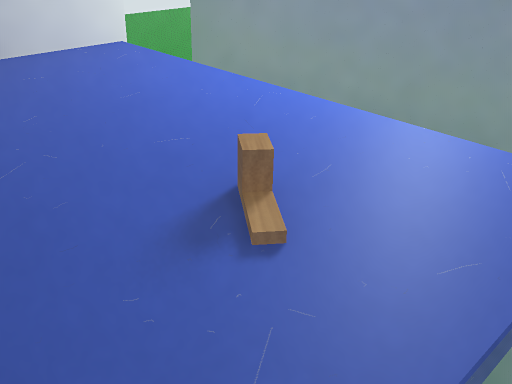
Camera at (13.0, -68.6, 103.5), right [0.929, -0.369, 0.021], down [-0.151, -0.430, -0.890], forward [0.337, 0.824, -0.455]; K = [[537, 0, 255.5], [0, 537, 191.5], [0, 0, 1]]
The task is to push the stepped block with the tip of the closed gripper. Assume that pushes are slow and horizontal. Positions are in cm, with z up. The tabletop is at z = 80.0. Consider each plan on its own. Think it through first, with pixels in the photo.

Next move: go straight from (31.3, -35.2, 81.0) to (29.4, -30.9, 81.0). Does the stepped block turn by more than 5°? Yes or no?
Center of mass: (256, 180)
Path: (308, 228) to (266, 208)
Looking along the push, its line passes 1.6 cm left of the center of mass.
Pushing on the left turns it clockwise.
Answer: Yes

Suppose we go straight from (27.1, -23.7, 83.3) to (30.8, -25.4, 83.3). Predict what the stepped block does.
Center of mass: (256, 180)
Path: (214, 155) to (258, 157)
Looking along the push, its line passes 2.5 cm left of the center of mass.
Pushing on the left turns it clockwise.
Answer: It slides, and turns clockwise by about 35° (seen from above).
